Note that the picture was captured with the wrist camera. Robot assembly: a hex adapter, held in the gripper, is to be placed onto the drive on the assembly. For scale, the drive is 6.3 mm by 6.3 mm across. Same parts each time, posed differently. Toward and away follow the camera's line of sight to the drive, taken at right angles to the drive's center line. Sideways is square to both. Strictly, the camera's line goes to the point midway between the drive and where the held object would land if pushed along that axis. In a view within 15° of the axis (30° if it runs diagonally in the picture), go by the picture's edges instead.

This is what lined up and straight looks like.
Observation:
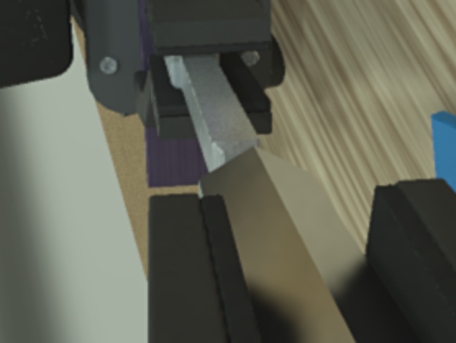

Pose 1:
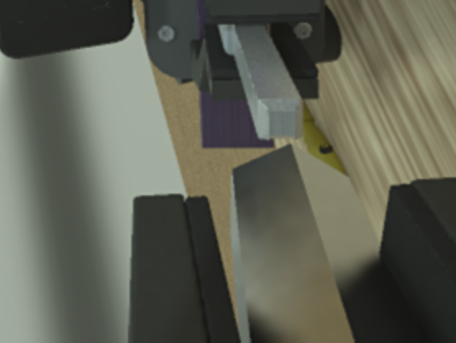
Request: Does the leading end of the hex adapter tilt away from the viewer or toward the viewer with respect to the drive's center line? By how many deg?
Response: Away, 2 degrees
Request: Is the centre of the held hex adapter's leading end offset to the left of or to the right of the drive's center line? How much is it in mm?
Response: Left, 2.6 mm
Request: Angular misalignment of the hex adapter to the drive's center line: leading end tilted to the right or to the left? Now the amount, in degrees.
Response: Right, 2 degrees
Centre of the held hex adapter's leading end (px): (287,201)
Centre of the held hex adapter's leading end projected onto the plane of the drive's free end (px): (263,125)

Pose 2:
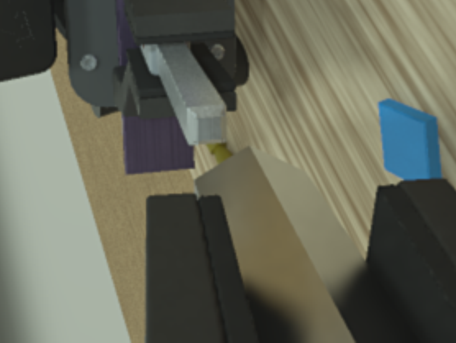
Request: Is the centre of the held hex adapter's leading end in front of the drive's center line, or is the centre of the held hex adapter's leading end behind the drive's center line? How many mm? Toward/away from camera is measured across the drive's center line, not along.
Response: In front, 2.0 mm
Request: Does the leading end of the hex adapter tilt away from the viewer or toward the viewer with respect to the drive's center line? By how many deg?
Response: Toward, 1 degree
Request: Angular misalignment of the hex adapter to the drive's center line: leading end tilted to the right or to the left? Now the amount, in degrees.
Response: Right, 3 degrees
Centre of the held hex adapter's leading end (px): (249,203)
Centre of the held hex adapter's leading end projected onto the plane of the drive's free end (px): (204,118)
